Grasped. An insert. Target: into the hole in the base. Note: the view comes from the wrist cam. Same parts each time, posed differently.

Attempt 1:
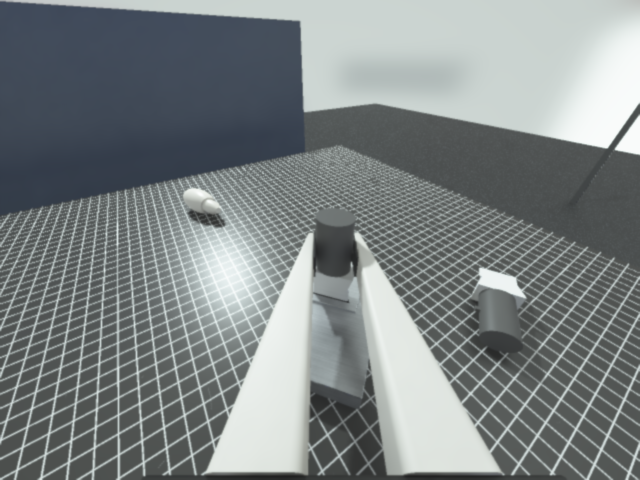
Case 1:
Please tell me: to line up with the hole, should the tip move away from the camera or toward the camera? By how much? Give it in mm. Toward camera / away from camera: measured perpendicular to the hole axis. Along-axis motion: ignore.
0.1 mm toward

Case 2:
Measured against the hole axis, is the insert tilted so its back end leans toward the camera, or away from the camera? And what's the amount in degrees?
0 degrees

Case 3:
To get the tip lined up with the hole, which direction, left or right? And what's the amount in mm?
0.2 mm right

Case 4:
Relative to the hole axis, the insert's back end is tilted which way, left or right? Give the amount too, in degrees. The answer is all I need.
0 degrees
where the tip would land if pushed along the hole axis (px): (332, 292)

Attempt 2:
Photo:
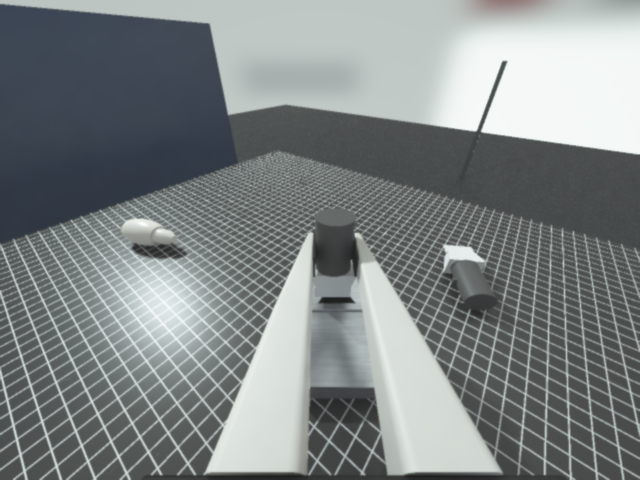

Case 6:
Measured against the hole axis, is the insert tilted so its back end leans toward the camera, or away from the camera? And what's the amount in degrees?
0 degrees

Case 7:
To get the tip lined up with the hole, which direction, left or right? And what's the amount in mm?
3.5 mm right

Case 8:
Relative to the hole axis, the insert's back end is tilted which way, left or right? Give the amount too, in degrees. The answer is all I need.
0 degrees
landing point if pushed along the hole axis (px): (331, 297)

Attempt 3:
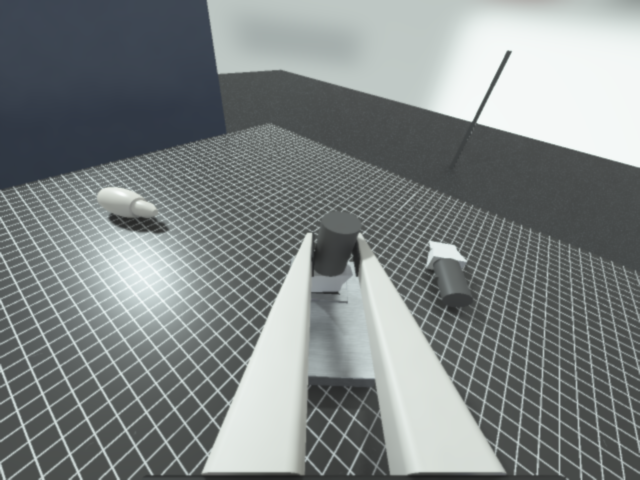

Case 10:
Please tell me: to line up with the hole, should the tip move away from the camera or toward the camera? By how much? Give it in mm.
0.2 mm toward

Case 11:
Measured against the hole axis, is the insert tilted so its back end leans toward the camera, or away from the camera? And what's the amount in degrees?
2 degrees toward

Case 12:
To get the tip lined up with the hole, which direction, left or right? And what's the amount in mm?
0.5 mm left

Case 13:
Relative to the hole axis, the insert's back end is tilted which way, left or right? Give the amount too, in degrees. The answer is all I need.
4 degrees right
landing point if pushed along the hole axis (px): (322, 287)

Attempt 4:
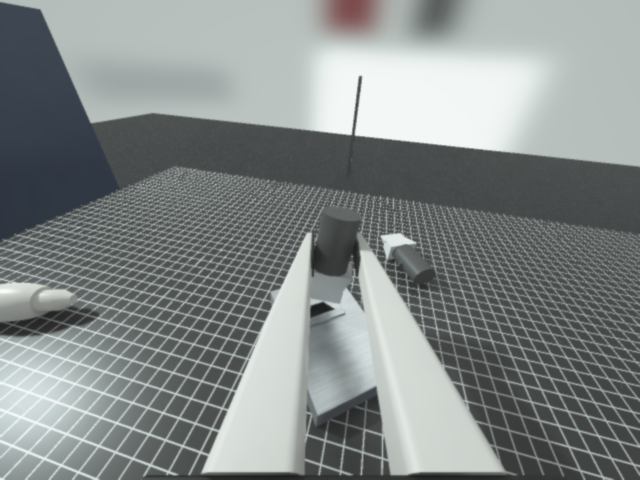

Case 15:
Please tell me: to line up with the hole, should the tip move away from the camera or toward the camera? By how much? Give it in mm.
2.6 mm toward

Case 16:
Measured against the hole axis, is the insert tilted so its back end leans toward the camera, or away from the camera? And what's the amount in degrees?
5 degrees away

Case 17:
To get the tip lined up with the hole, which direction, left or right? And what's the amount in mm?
4.4 mm left

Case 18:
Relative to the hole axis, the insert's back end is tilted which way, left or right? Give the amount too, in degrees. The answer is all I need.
6 degrees right
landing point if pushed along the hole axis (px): (321, 307)

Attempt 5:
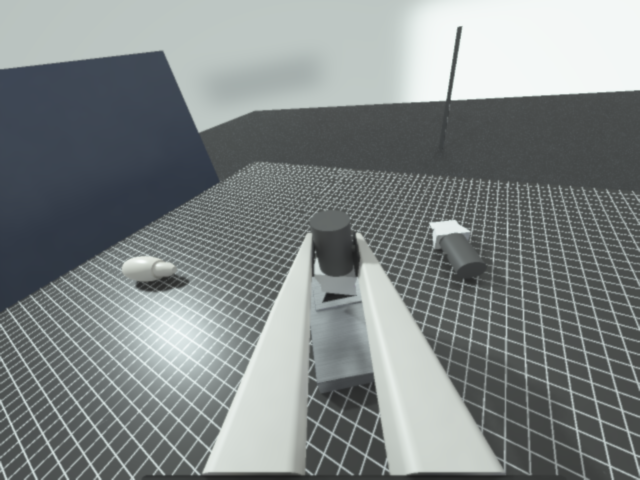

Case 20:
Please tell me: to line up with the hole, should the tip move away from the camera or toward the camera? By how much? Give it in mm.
5.0 mm away

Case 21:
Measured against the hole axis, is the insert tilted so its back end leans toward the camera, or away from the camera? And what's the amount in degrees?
4 degrees toward

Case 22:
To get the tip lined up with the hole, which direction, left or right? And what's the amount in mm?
1.7 mm left

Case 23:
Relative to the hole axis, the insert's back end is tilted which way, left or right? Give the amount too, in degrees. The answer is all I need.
0 degrees
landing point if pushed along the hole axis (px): (341, 298)

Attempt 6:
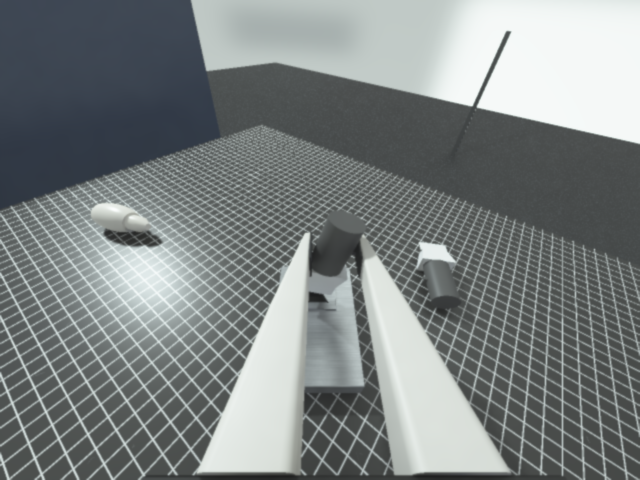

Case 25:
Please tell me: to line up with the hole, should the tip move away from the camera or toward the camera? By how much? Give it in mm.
0.6 mm toward

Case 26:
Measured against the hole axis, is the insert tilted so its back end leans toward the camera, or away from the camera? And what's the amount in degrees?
2 degrees away

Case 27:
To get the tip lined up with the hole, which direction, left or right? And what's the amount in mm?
2.5 mm left

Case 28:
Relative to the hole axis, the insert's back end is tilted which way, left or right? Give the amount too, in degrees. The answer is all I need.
14 degrees right
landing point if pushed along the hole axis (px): (313, 296)

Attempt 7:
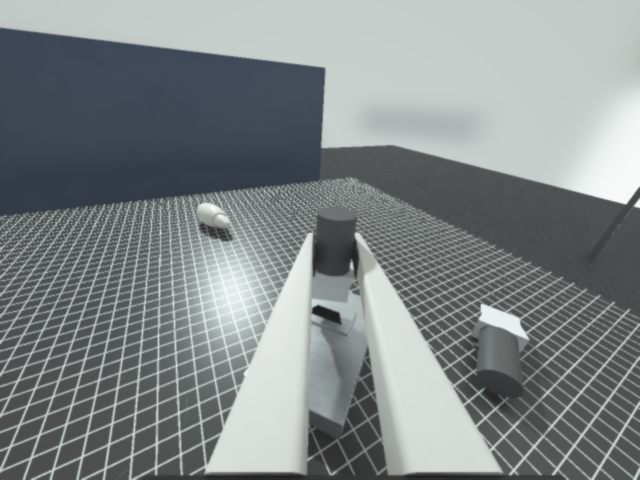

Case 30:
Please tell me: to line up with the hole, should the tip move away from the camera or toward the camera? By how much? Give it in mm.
5.0 mm toward

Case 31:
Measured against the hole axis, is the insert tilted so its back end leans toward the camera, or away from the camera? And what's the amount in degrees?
0 degrees

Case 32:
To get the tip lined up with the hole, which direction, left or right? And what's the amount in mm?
1.4 mm left

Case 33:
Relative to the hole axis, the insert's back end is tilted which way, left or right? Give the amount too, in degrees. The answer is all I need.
0 degrees
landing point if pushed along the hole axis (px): (328, 308)

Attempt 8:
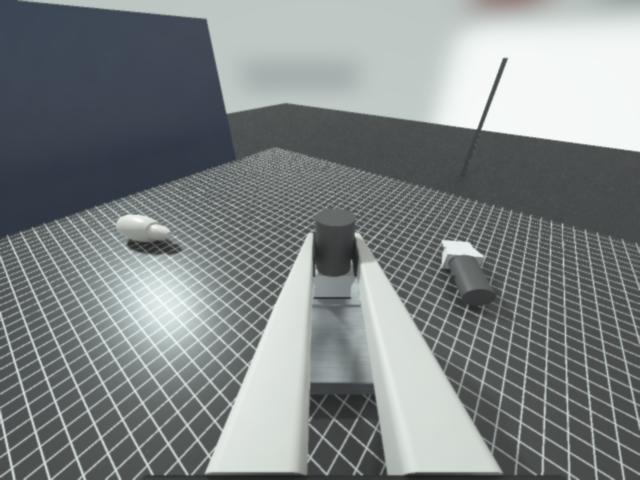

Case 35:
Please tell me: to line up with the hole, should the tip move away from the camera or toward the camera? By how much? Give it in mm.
0.0 mm

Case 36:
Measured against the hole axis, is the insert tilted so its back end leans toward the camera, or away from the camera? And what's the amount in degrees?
0 degrees

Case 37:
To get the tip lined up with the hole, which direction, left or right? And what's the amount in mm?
0.0 mm

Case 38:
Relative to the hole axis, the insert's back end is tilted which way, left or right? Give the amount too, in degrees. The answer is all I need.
0 degrees
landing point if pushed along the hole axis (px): (332, 293)
